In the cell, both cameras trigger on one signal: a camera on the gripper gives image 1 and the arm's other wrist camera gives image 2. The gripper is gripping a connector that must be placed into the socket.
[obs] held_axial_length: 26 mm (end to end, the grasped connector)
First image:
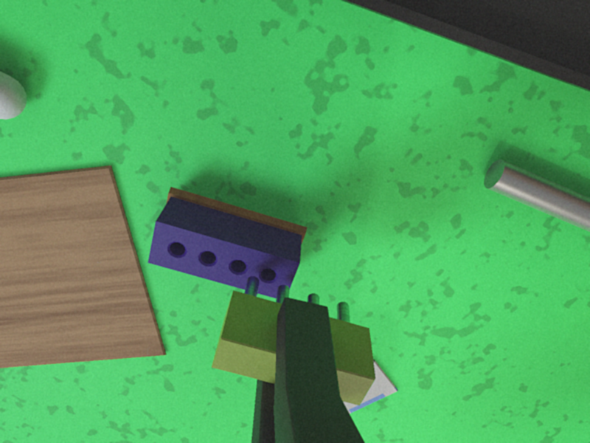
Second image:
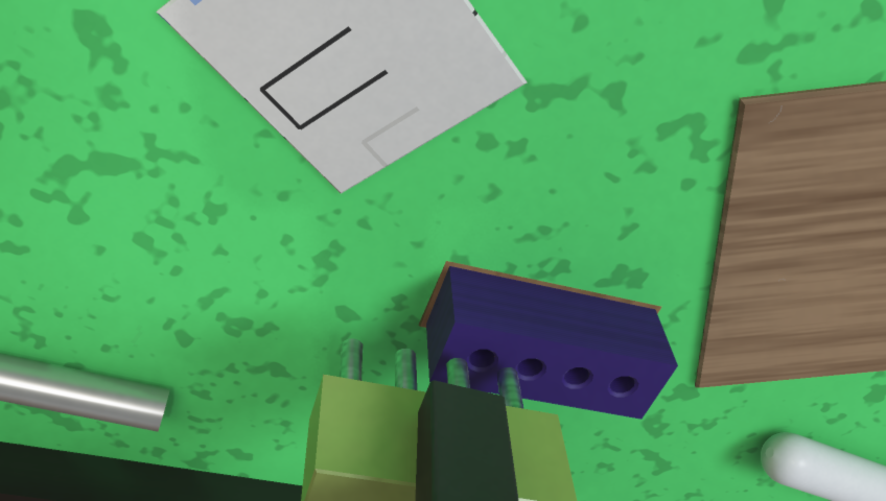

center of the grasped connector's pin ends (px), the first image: (298, 293)
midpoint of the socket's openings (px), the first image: (223, 262)
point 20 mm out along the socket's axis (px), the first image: (206, 315)
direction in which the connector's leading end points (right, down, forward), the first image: [0.06, -0.50, 0.86]
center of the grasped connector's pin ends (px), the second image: (431, 360)
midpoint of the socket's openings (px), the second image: (554, 373)
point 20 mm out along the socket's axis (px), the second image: (578, 480)
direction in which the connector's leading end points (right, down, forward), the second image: [-0.06, -0.60, 0.80]
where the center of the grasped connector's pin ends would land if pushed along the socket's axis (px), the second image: (430, 347)
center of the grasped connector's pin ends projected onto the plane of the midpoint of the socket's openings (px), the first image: (298, 286)
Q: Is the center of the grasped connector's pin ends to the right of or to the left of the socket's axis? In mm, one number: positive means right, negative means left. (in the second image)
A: -18.2
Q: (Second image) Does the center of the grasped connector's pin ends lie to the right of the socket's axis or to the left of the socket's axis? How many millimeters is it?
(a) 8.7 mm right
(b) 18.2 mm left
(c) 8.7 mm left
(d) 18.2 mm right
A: b
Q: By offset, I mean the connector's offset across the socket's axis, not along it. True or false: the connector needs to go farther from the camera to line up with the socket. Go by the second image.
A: True
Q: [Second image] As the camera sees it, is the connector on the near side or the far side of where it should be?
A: the near side
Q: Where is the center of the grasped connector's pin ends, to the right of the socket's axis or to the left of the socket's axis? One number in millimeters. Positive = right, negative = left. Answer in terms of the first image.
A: 20.3
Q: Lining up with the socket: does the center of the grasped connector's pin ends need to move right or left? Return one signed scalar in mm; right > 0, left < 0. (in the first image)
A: -20.3
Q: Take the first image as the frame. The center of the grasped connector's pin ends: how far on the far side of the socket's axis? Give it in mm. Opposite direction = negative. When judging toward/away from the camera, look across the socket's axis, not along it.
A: 3.3
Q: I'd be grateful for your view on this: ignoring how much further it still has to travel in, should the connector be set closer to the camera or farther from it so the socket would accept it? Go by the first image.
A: closer
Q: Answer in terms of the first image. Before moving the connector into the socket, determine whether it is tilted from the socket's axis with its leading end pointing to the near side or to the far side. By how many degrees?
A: 0 deg
